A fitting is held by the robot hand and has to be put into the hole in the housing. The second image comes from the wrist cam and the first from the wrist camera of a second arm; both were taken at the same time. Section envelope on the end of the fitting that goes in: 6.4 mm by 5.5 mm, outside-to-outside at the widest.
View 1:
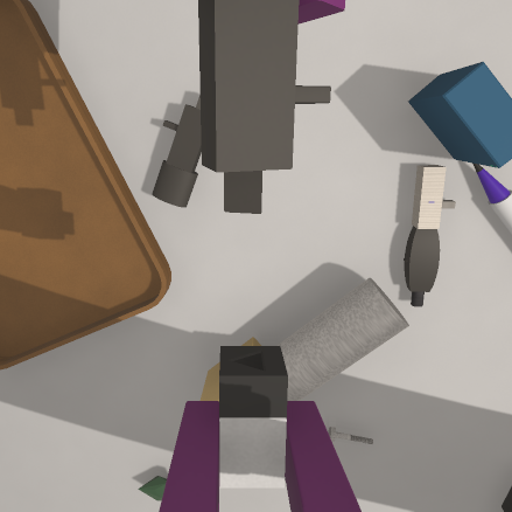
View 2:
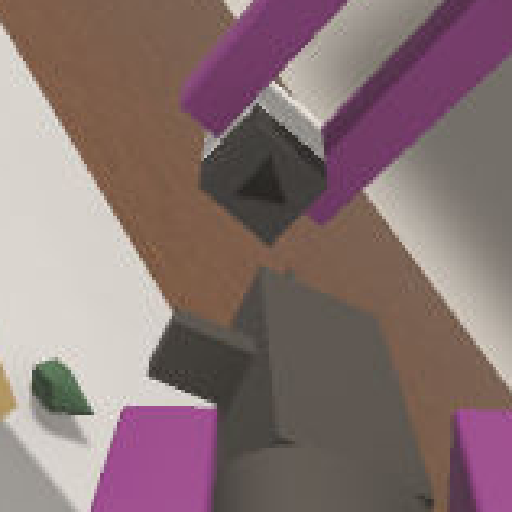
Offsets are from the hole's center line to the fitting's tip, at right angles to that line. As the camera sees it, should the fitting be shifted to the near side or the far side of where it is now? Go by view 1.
the far side
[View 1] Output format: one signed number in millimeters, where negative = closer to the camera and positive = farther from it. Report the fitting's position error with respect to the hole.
-2.5
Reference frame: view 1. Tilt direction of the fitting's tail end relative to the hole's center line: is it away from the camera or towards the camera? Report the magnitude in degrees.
towards, 4°
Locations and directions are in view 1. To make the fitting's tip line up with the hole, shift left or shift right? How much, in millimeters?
right, 1.6 mm
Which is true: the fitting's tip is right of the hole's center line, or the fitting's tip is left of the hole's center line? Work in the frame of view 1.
left
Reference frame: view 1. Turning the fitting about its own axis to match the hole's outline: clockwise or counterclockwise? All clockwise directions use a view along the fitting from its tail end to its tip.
clockwise
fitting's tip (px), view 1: [244, 210]
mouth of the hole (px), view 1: [251, 360]
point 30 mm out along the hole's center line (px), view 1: [254, 204]
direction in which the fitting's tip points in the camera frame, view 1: [0.00, 0.96, 0.28]
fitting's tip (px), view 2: [291, 299]
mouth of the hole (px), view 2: [263, 187]
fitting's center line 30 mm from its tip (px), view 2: [319, 482]
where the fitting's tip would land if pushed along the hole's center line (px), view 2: [286, 182]
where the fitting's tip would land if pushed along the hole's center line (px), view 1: [243, 366]
